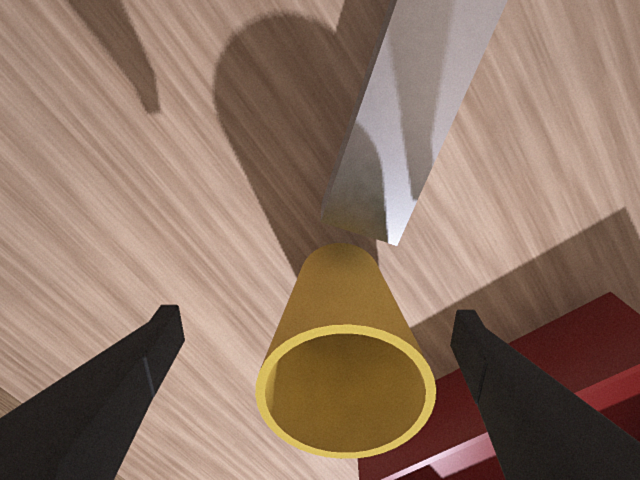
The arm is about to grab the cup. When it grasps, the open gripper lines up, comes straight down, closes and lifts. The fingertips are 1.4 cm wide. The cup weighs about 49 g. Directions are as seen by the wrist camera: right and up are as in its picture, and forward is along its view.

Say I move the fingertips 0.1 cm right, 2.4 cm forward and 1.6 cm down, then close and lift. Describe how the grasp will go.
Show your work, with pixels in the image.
Open fingertips: (204, 348) and (434, 352)
Their height above the table: 5.4 cm
Way in: clear.
The fingers overlap it by 3.1 cm from their tips.
Width at the pads: 6.3 cm
Once gripped, the pads press on it about 5° from head-on.
Weight: about 49 g
Center of mass: (341, 323), 0.5 cm horizontally from the middle of where it's gripped
The pads can hold that.
Answer: It's held firmly, and lifts cleanly.
